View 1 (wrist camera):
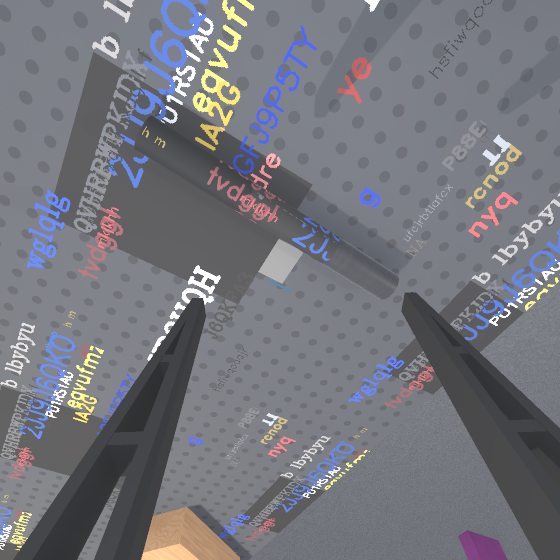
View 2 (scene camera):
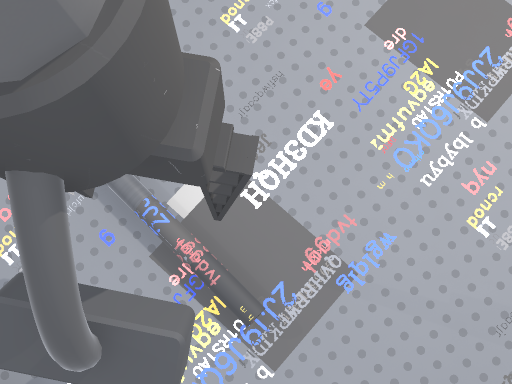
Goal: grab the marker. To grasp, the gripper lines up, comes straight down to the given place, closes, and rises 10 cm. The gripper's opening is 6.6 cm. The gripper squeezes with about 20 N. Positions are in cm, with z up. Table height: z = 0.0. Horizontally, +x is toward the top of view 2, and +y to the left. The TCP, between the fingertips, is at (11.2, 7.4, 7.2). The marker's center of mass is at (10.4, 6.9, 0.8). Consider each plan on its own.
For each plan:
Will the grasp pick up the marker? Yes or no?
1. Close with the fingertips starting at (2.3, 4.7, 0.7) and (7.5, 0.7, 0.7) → Yes
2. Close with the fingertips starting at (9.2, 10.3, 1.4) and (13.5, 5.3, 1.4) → No
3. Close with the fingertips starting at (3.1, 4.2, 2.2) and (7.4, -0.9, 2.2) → No
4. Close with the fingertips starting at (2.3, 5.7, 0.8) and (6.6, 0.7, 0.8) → Yes
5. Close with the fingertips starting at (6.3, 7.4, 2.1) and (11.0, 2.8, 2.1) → No
